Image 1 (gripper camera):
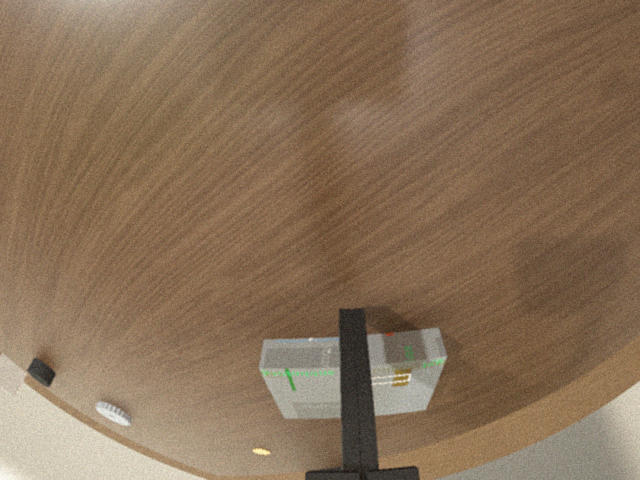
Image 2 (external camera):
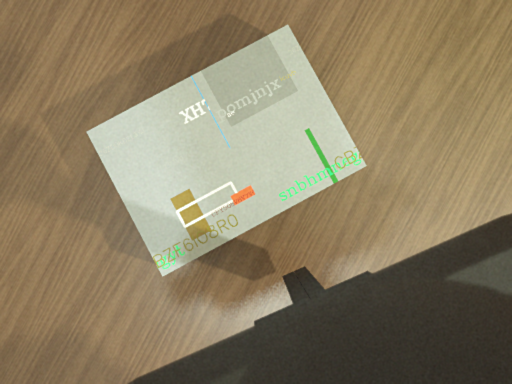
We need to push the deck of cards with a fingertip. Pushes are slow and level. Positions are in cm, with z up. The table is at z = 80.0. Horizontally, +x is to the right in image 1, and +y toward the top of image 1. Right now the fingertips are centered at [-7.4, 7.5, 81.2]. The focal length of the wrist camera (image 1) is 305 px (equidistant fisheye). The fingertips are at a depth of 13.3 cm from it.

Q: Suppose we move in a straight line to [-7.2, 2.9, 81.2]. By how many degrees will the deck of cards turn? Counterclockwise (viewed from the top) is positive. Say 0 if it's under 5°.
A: 0
